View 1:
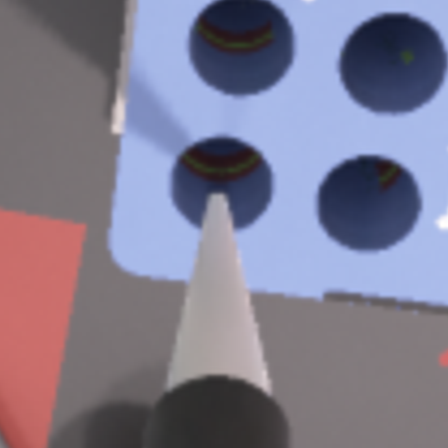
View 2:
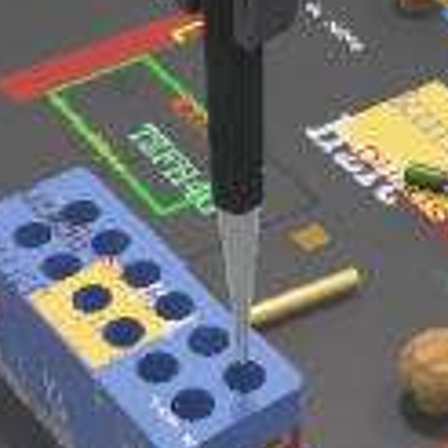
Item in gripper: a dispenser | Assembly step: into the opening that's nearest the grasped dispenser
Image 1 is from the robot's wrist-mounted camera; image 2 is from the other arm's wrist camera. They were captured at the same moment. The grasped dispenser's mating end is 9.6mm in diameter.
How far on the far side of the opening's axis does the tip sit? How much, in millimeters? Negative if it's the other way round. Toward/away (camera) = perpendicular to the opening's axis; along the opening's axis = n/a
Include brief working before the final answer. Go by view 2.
View 2: tip at (243, 361), opening at (244, 376)
View 1: tip at (217, 201), opening at (221, 185)
Let g be the gap along the axis, d the offset away from view 2's camera, and s the offset to the right in view 2
s ≈ -0.2 mm
In view 2 it looks 3.8 mm out along the axis: 0.7 g + 0.71 d = 3.8
In view 1 it looks -0.4 mm across the axis (right is positive): 0.74 d - 0.68 s = -0.4
Solving: g = 6.2 mm, d = -0.7 mm
Answer: -0.7
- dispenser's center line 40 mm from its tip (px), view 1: (217, 388)
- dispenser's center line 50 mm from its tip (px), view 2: (237, 188)
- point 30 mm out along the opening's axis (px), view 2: (241, 283)
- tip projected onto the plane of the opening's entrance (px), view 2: (243, 378)
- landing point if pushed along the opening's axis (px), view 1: (217, 179)
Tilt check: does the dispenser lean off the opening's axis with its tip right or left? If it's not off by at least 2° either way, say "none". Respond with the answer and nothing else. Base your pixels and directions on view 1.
none
